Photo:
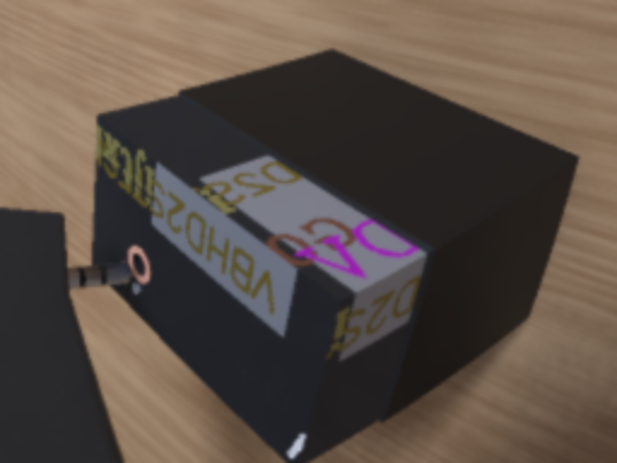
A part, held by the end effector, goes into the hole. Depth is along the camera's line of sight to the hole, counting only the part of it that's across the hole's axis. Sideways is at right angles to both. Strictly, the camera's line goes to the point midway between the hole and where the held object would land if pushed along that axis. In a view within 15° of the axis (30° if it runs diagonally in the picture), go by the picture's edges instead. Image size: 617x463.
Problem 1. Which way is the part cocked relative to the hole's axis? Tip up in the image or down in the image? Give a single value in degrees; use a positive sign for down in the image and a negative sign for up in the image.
11
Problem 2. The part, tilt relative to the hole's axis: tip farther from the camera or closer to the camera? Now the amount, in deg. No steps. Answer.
Closer, 2°
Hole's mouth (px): (139, 264)
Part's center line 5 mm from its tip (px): (98, 275)
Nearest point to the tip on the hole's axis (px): (128, 268)
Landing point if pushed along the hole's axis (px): (138, 268)
